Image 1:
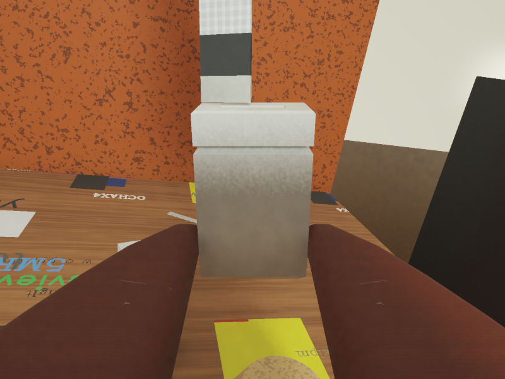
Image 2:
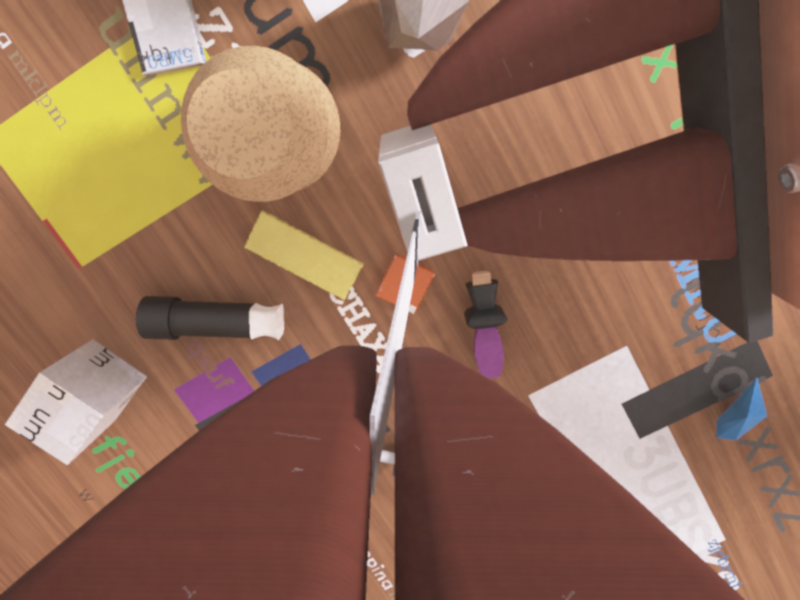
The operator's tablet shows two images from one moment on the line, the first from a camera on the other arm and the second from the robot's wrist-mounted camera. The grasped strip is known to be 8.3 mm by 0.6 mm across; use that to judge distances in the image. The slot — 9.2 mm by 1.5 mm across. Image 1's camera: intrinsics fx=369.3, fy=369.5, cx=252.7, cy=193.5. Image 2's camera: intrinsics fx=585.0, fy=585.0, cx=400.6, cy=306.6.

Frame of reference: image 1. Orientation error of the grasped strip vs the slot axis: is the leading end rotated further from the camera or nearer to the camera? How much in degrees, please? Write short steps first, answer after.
If it were straight, the grasped strip would be seen about 83° from end-on
It's seen about 89° from end-on
Its tail end leans 89 - 83 = 6° further from the camera, so its leading end points nearer to the camera
So: nearer, 6°

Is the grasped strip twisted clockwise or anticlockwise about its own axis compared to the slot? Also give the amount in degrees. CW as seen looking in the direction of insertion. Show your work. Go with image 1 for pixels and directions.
Across its leading end, its midline runs from (202,102) to (250,102)
Matched to the slot, that would run from (199,102) to (252,102)
So it's rolled about 19° clockwise
So: clockwise, 19°

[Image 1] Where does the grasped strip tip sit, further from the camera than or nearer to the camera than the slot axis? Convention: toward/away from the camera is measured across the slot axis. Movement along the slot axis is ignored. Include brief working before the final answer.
Image 1: leading end at (225,102), slot at (253,106)
Image 2: leading end at (417,235), slot at (424,206)
Let g be the gap along the axis, d the offset away from image 1's camera, and s the offset to the right in image 1
s ≈ -4.2 mm
In image 1 it looks 0.6 mm out along the axis: 0.99 g + 0.13 d = 0.6
In image 2 it looks -1.9 mm across the axis (right is positive): -0.99 d - 0.15 s = -1.9
Solving: g = 0.3 mm, d = 2.6 mm
So: further

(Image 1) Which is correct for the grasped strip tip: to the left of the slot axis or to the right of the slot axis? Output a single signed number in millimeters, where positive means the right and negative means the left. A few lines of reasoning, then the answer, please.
Leading end at (225,102), slot at (253,106)
Gap along the axis ≈ 0.3 mm
Pushed straight in, it lands at (225,104)
Its miss has a component of 27.3 px to the left
Scale that way ≈ 6.46 px/mm
Offset = 27.3 / 6.46 = 4.2 mm
So: -4.2
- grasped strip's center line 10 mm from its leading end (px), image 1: (225,34)
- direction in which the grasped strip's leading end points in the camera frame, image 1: [-0.01, 0.97, 0.25]
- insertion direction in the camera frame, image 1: [0.00, 0.94, 0.35]
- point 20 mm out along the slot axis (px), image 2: (431,248)
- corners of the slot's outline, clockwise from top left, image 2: (411,180), (420,177), (436,231), (427,233)
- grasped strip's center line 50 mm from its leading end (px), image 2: (378,428)
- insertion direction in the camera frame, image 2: [-0.01, -0.43, 0.90]
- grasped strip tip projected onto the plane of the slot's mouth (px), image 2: (417,235)

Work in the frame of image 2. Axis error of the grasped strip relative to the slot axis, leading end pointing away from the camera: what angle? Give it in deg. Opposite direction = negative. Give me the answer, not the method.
0

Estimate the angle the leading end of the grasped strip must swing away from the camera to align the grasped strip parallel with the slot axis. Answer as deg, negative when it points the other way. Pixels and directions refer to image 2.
0

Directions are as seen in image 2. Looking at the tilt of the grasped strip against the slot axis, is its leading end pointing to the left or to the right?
right

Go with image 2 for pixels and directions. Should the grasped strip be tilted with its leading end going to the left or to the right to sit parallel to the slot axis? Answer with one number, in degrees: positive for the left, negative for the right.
6
